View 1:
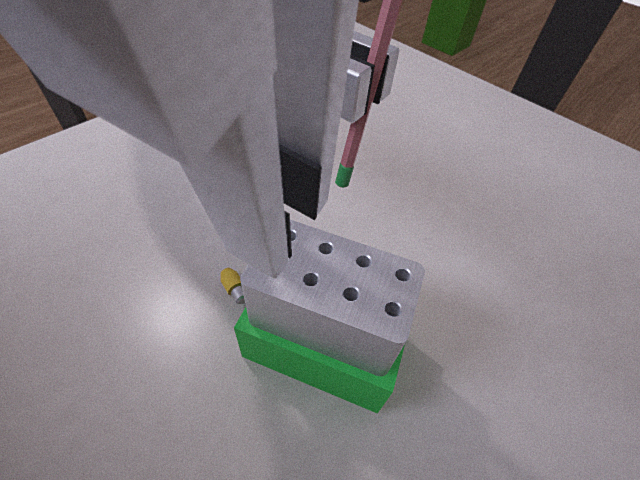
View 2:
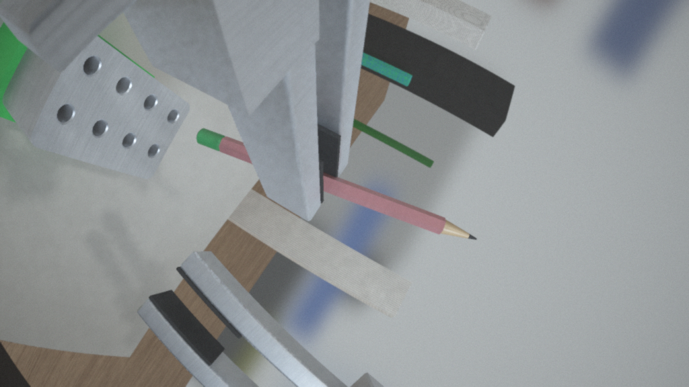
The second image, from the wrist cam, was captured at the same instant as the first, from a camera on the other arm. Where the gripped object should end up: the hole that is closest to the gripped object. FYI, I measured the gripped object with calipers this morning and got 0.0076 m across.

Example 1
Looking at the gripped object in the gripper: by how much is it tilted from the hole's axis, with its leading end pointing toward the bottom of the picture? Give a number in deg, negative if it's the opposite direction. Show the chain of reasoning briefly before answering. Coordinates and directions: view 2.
Leading end at (199, 135)
50 mm back along its center line: (296, 171)
If it were straight, that would be at (286, 187)
The difference has a component of 18.6 px toward the top of the picture
At about 2.39 px/mm, that's 18.6 / 2.39 = 7.8 mm
Its back end leans asin(7.8 / 50) = 9° that way, so its leading end points toward the bottom of the picture
Answer: +9

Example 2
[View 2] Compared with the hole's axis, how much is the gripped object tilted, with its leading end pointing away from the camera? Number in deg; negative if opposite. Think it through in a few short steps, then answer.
If it were straight, the gripped object would be seen about 56° from end-on
It's seen about 60° from end-on
Its back end leans 60 - 56 = 4° further from the camera, so its leading end points nearer to the camera
Answer: -4

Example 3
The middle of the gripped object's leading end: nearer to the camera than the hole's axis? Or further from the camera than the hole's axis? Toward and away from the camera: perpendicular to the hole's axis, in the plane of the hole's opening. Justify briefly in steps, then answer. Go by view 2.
View 2: leading end at (199, 135), hole at (123, 86)
View 1: leading end at (341, 184), hole at (325, 247)
Let g be the gap along the axis, d the offset away from view 2's camera, and s the offset downward in view 2
s ≈ 1.3 mm
In view 2 it looks 42.8 mm out along the axis: 0.64 g + 0.76 d = 42.8
In view 1 it looks 4.4 mm across the axis (right is positive): 0.96 d - 0.26 s = 4.4
Solving: g = 61.0 mm, d = 4.9 mm
Answer: Further
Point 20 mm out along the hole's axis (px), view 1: (328, 228)
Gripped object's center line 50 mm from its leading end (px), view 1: (366, 94)
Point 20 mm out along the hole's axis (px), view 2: (144, 98)
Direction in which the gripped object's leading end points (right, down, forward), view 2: [-0.93, -0.35, 0.05]
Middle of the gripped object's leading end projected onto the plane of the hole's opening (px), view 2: (128, 91)
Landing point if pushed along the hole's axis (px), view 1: (332, 251)

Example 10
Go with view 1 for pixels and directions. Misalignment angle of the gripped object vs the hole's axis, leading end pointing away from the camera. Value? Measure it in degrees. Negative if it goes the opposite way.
-8
